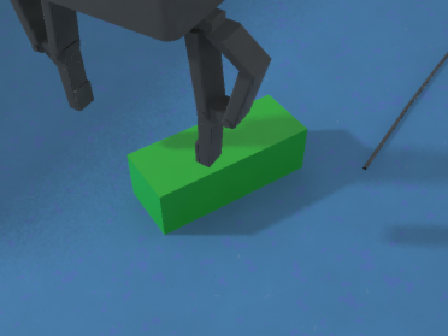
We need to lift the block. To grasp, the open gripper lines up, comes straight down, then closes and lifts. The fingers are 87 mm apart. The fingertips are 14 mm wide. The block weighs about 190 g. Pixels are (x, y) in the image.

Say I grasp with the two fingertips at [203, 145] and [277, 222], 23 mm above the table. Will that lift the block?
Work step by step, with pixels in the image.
Way in: a finger hits the block at [195, 132].
Answer: No.
